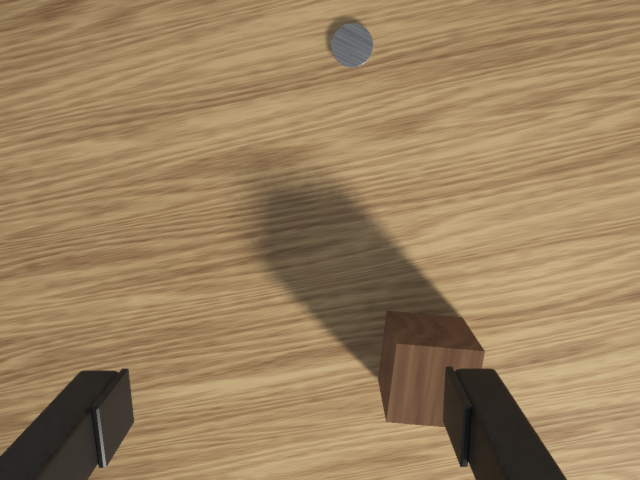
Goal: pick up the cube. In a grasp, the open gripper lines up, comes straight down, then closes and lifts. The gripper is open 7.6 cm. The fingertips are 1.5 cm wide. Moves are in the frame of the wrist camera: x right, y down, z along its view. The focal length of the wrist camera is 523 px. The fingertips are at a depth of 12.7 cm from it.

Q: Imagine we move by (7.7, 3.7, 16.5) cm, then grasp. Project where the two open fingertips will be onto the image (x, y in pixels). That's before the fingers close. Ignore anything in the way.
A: (376, 374) and (512, 373)

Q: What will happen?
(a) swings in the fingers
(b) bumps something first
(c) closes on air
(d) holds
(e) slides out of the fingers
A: d

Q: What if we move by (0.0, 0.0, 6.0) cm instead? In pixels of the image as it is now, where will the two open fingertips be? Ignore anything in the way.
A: (192, 345) and (403, 344)

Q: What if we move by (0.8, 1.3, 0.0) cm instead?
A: (166, 450) and (478, 448)
